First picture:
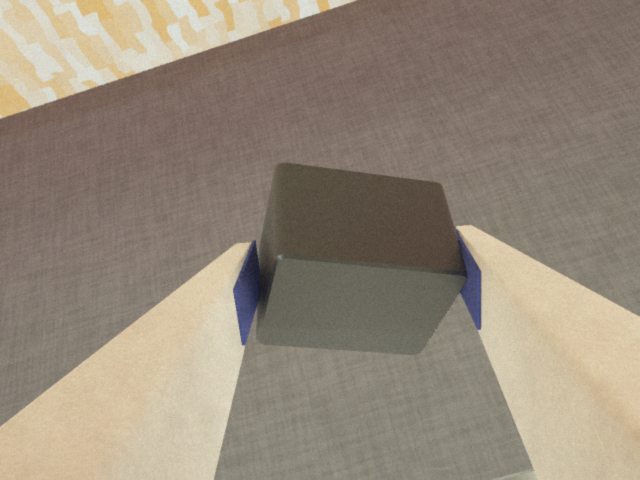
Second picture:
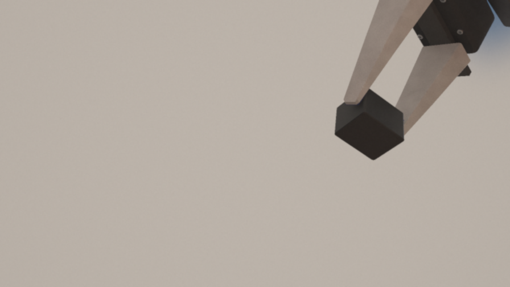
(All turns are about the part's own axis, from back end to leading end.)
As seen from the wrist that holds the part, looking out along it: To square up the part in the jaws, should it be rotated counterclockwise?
Yes
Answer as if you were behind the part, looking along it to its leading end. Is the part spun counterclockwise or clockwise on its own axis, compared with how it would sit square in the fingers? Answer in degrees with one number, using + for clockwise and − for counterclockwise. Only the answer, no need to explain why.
+18
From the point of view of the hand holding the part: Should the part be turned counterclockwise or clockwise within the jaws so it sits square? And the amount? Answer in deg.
18 degrees counterclockwise
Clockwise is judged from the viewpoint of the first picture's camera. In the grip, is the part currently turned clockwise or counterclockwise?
Clockwise
